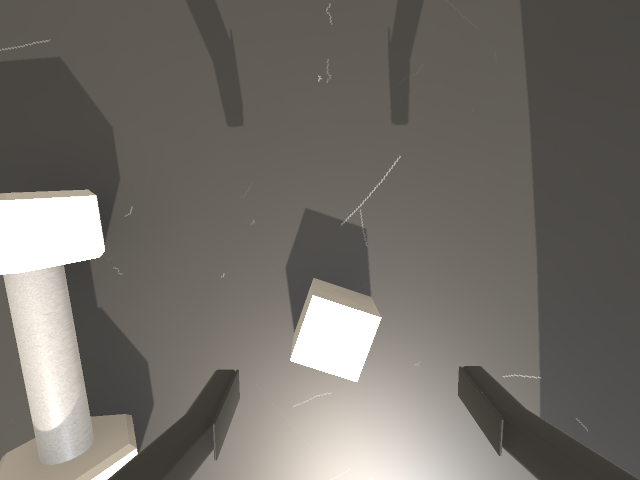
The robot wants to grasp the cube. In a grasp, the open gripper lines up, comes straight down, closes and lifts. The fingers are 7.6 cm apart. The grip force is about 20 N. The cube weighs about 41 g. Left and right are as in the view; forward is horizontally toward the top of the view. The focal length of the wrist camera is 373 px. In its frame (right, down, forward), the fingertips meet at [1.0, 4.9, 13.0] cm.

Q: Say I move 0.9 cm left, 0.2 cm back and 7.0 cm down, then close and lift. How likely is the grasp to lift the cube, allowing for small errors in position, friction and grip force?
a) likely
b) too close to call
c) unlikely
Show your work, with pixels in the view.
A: Open fingertips: [249, 320] and [392, 318]
Their height above the table: 2.1 cm
Way in: clear.
The fingers overlap it by 1.5 cm from their tips.
Width at the pads: 3.8 cm
Once gripped, the pads press on it about 10° from head-on.
Weight: about 41 g
Center of mass: [333, 326], 0.5 cm horizontally from the middle of where it's gripped
The pads can hold that.
Answer: a
